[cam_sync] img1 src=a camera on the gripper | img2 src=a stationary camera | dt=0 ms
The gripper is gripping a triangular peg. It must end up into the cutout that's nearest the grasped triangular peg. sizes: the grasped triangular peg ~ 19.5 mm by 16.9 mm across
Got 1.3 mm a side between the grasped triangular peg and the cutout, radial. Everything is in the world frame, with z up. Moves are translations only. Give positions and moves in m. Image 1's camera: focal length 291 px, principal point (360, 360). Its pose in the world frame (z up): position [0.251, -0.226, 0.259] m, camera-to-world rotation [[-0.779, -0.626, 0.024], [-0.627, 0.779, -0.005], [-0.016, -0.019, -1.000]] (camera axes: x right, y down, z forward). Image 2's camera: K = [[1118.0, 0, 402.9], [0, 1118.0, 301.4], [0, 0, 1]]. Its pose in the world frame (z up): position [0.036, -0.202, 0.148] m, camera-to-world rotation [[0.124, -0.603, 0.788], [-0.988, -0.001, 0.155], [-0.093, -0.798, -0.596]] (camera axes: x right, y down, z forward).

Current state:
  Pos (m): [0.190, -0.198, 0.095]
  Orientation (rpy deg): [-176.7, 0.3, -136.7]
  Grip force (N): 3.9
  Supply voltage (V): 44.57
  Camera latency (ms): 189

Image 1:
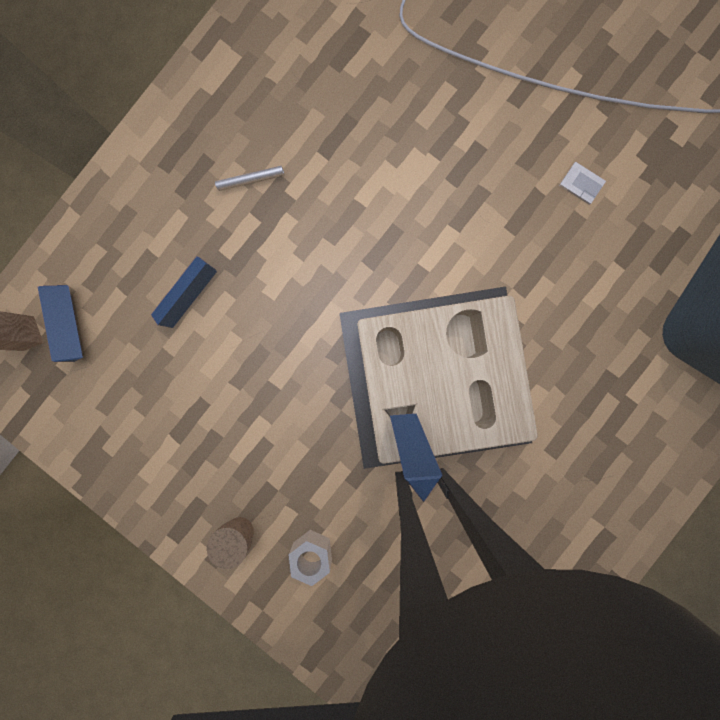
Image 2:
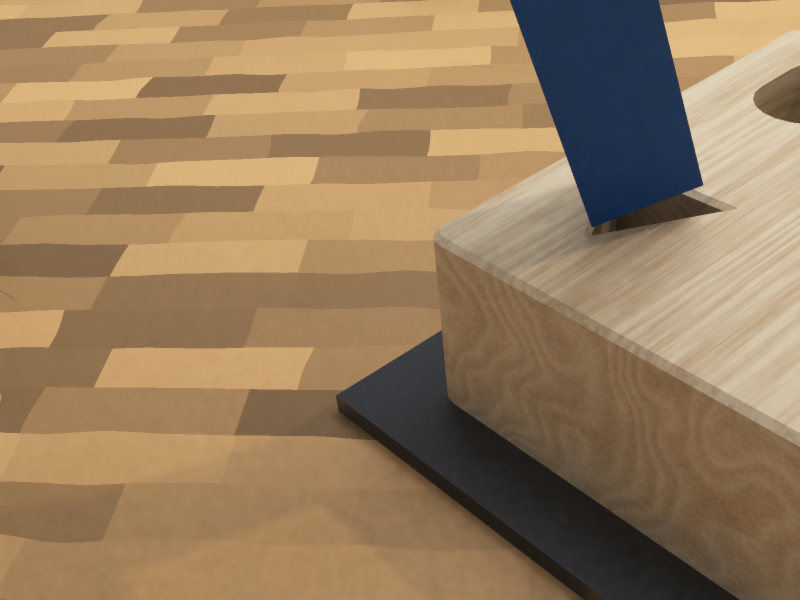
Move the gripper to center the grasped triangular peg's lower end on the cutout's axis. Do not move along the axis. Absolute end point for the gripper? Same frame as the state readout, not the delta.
[0.192, -0.199, 0.095]

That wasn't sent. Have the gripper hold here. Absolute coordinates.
[0.190, -0.198, 0.095]

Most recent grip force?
3.9 N
